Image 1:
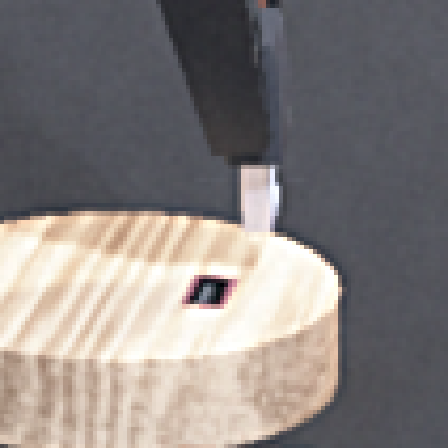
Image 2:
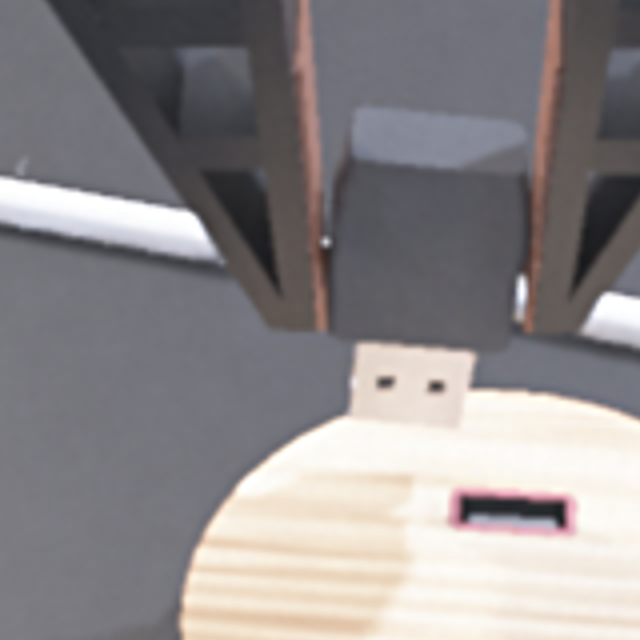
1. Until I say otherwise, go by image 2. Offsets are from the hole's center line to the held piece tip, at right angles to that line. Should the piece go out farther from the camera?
No

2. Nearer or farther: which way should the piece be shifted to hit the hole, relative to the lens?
Nearer

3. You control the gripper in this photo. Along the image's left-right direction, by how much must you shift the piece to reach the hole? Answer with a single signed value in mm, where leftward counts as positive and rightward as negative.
-12.4 mm

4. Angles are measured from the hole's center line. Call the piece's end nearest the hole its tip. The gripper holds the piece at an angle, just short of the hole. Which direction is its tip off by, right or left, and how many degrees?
Left, 5.0 degrees

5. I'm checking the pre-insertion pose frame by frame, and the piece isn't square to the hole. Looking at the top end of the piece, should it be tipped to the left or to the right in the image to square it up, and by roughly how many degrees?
To the left, about 5.0°

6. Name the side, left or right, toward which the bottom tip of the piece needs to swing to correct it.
right

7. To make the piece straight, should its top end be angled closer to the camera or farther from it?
It should be angled farther from the camera.

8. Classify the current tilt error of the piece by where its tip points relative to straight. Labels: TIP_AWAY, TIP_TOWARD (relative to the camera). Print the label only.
TIP_AWAY
